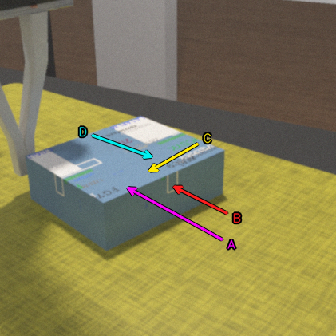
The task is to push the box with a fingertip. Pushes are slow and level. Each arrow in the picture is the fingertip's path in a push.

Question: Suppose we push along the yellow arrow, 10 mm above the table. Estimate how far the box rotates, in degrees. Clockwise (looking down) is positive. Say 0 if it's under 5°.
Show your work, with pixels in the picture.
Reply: The push goes from (197, 144) to (150, 170).
In the picture, it goes mostly left.
The center of mass is at (125, 174). Projected to the push's height, it's at (126, 183).
The push's line passes through the center of mass.
Pushing left, through the center of mass, slides it with almost no turn.
Answer: 0
